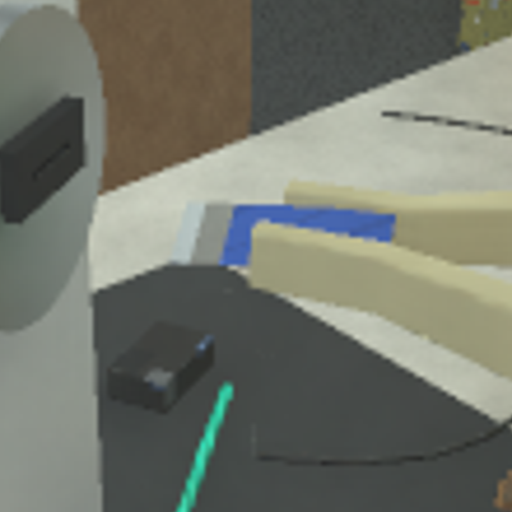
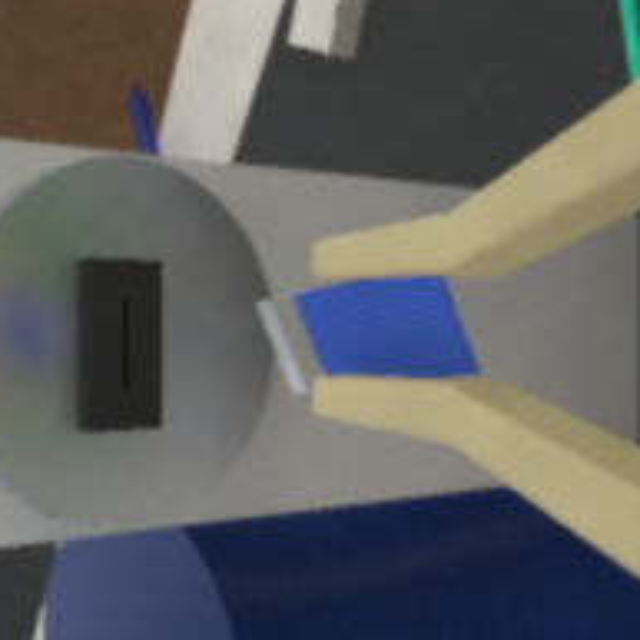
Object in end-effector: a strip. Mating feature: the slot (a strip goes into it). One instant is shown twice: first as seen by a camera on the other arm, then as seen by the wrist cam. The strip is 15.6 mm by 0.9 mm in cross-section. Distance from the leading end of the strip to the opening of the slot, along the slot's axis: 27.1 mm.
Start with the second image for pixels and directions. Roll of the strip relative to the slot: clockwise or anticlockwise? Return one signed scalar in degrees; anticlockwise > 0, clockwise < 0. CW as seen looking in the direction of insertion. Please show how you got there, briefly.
Across its leading end, its midline runs from [258, 302] to [295, 392]
Matched to the slot, that would run from [273, 299] to [280, 396]
So it's rolled about 22° anticlockwise
Answer: 22
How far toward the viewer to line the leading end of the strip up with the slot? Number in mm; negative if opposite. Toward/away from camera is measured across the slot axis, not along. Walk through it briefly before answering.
The second image: leading end at [276, 347], slot at [127, 344]
The first image: leading end at [178, 233], slot at [52, 160]
Let g be the gap along the axis, d the offset away from the second image's camera, and s the offset downward in the second image
s ≈ 0.0 mm
In the second image it looks 23.9 mm out along the axis: 0.53 g + 0.85 d = 23.9
In the first image it looks 26.6 mm out along the axis: 0.9 g + 0.18 d - 0.39 s = 26.6
Solving: g = 27.3 mm, d = 11.1 mm
Answer: 11.1
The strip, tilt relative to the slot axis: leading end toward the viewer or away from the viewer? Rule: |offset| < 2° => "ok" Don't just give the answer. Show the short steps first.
If it were straight, the strip would be seen about 39° from end-on
It's seen about 34° from end-on
Its rear end leans 39 - 34 = 5° toward the viewer, so its leading end points away from the viewer
Answer: away
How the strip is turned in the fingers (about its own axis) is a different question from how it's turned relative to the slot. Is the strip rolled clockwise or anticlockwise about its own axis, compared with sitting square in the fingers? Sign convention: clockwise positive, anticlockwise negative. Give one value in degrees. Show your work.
Across its leading end, its midline runs from [258, 302] to [295, 392]
Square in the fingers, that would run from [274, 299] to [279, 396]
So it's rolled about 23° anticlockwise
Answer: -23
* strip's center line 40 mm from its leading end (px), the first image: [380, 239]
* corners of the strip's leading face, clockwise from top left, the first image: [186, 202], [187, 205], [170, 264], [169, 261]
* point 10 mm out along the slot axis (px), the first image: [98, 167]
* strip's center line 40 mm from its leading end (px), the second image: [446, 319]
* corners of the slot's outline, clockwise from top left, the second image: [123, 298], [130, 298], [130, 391], [123, 391]
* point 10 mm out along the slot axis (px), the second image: [159, 345]
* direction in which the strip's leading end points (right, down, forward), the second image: [-0.52, 0.11, 0.85]
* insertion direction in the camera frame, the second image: [-0.60, 0.00, 0.80]
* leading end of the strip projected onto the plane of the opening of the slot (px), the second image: [180, 345]
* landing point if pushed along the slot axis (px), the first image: [55, 211]
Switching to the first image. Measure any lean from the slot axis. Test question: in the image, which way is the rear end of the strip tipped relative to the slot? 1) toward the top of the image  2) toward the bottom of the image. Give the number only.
1
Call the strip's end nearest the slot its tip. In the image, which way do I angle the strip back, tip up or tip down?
Tip up
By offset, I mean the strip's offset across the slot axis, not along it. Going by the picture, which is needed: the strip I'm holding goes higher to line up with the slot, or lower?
higher
